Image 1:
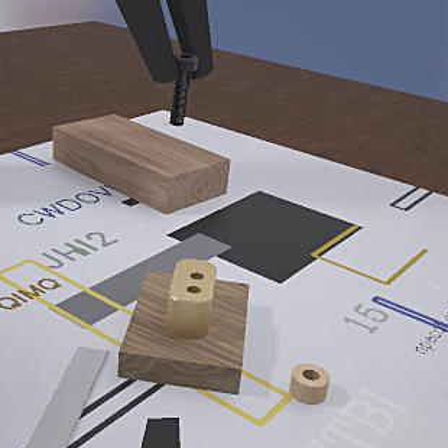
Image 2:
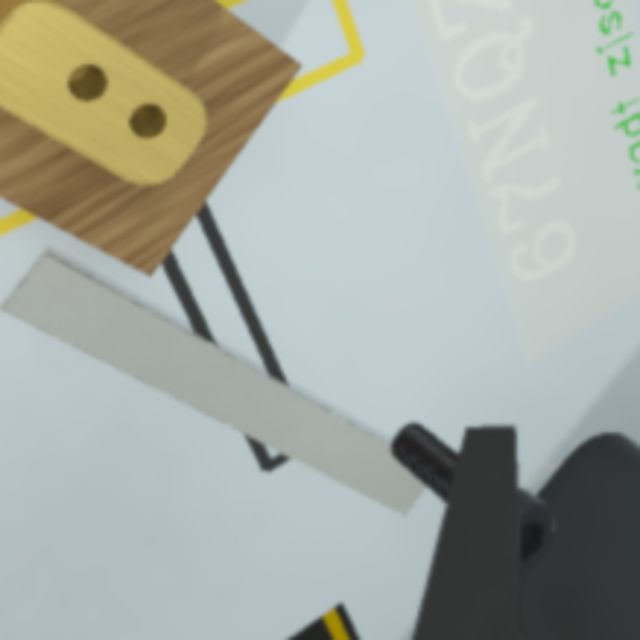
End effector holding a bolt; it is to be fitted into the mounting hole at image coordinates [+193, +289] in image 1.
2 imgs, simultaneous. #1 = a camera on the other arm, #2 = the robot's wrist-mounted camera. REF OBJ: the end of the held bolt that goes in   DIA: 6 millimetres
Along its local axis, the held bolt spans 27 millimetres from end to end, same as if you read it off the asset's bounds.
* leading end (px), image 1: (176, 123)
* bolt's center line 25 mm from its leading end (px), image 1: (185, 61)
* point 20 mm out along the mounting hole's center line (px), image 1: (197, 252)
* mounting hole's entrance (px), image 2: (148, 121)
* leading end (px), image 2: (408, 441)
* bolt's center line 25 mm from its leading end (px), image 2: (518, 533)
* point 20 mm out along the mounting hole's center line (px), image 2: (179, 150)
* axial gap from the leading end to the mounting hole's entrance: 87.0 mm
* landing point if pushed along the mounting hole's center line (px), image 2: (206, 228)
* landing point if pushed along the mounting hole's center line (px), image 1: (162, 311)
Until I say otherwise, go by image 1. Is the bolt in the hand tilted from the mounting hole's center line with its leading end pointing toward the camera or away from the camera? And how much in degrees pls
away, 3°
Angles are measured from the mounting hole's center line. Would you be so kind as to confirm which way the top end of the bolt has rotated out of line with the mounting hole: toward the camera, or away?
Toward
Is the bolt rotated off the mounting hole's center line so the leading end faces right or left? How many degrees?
left, 4°
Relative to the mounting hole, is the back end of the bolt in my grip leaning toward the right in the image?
Yes
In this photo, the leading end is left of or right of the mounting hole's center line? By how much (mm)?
left, 13.6 mm
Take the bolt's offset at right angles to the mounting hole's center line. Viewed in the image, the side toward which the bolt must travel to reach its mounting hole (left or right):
Right
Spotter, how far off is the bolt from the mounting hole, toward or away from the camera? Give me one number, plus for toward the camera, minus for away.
+21.5 mm
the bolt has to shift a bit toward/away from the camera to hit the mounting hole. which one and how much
away, 21.5 mm
